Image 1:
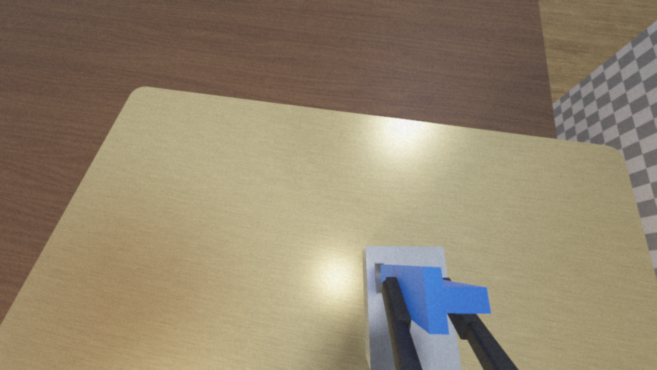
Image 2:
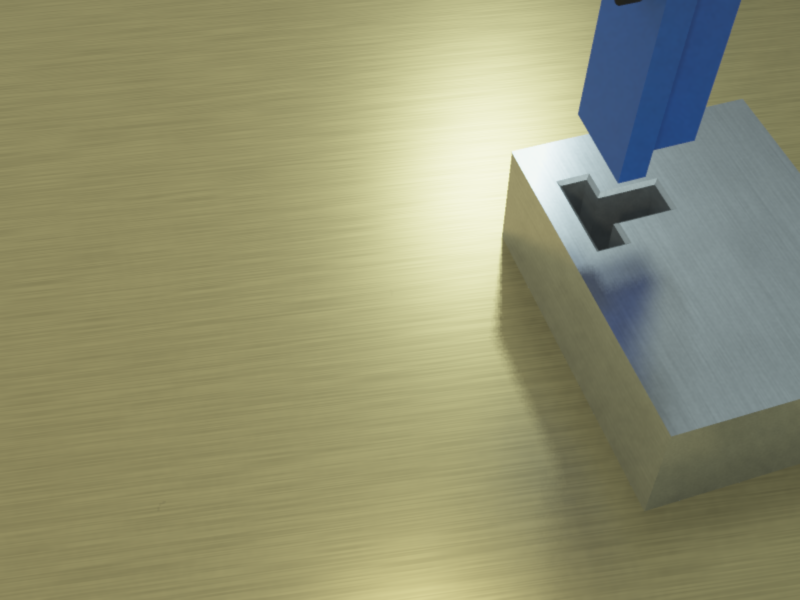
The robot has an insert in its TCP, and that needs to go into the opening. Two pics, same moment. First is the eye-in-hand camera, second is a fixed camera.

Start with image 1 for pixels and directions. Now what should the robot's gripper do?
Swing the insert's rear end 3° toward the top of the picture, pivoting on its tip. Move the insert 1.9 mm toward the top of the picture. Then guide it straight in.
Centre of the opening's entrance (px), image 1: (389, 277)
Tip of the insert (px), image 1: (396, 280)
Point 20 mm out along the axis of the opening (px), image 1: (395, 277)
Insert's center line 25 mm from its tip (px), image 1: (405, 283)
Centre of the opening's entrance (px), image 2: (622, 204)
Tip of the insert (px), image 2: (642, 137)
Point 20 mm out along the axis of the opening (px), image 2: (635, 144)
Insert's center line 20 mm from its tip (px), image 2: (660, 72)
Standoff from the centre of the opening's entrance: 23.8 mm
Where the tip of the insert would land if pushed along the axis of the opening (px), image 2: (625, 209)
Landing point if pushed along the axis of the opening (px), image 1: (390, 280)
